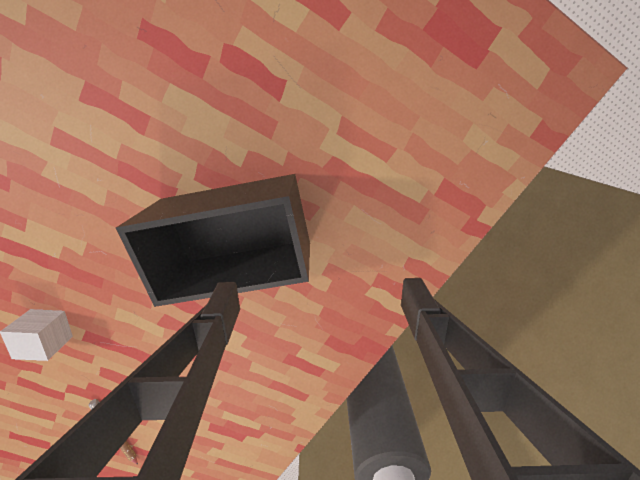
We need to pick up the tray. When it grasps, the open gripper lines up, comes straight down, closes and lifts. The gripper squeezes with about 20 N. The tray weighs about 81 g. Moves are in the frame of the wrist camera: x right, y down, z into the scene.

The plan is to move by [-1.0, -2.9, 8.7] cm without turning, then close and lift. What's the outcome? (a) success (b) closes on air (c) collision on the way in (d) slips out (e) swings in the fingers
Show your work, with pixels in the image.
Open fingertips: [257, 232] and [355, 230]
Their height above the table: 3.0 cm
Way in: clear.
The fingers overlap it by 3.0 cm from their tips.
Width at the pads: 0.5 cm
Once gripped, the pads press on it head-on.
Weight: about 81 g
Center of mass: [230, 234], 5.1 cm horizontally from the middle of where it's gripped
The pads can hold that.
Answer: a

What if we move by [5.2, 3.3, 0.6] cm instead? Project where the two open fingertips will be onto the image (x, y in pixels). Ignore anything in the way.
[358, 366] and [513, 362]

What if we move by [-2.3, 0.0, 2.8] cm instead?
[208, 286] and [343, 283]

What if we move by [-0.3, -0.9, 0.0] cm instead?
[232, 274] and [395, 270]

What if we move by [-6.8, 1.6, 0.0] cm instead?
[79, 333] and [242, 329]
